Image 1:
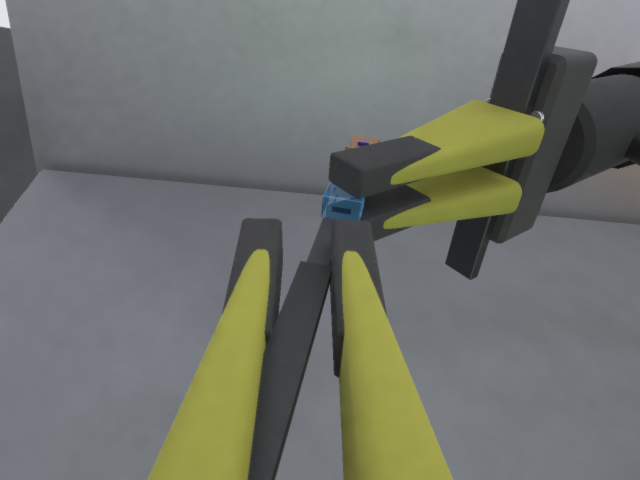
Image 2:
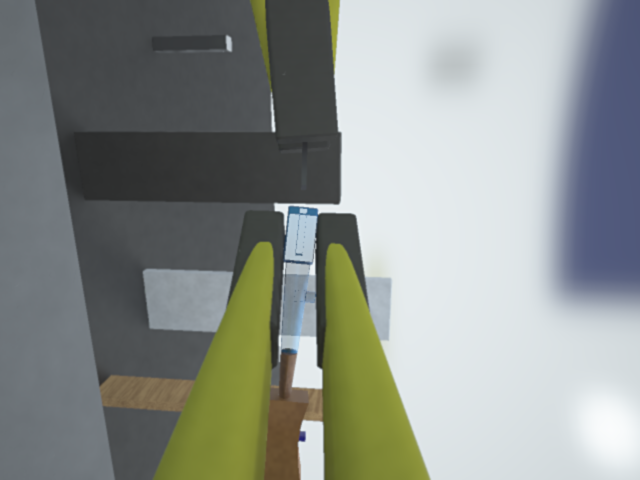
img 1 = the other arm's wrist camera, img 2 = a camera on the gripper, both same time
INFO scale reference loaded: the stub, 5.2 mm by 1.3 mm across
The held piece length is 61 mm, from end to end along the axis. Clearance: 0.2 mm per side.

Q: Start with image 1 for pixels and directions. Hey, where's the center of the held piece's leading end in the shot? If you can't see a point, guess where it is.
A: (341,210)

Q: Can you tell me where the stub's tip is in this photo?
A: (332,220)

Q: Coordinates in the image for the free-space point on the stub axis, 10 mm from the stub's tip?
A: (338,203)

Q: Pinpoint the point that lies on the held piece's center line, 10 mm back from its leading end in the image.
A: (346,197)

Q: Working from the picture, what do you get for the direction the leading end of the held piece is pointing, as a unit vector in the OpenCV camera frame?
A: [-0.20, 0.46, -0.86]

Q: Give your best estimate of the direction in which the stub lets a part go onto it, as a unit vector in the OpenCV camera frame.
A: [-0.19, 0.53, -0.83]

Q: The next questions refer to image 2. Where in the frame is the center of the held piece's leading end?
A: (303,211)

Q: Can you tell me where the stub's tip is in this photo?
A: (303,187)

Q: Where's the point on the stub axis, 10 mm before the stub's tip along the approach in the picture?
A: (302,227)

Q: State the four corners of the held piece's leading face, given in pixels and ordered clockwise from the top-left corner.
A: (288,204), (318,207), (316,216), (289,213)

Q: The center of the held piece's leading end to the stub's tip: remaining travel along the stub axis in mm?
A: 6.2 mm

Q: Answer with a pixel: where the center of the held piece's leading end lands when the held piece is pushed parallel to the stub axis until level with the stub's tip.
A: (304,186)

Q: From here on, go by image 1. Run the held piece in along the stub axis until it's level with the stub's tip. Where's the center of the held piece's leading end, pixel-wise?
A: (337,221)

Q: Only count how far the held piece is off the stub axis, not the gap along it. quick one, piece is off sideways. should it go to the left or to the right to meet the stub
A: to the left

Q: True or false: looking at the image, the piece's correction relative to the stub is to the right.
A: False

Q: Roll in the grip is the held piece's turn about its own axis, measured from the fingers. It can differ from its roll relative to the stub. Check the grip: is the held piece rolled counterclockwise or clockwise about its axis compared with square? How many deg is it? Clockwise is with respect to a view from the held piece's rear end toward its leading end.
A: 0 deg

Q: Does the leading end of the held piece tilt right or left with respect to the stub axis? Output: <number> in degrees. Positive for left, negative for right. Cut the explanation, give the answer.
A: 1

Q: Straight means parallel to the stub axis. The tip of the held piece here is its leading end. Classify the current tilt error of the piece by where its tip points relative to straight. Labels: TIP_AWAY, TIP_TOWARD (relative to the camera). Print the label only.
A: TIP_TOWARD

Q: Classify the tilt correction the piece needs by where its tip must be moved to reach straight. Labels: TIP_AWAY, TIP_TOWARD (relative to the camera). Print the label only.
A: TIP_AWAY

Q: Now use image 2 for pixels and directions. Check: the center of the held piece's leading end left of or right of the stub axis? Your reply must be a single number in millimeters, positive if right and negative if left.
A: 0.1
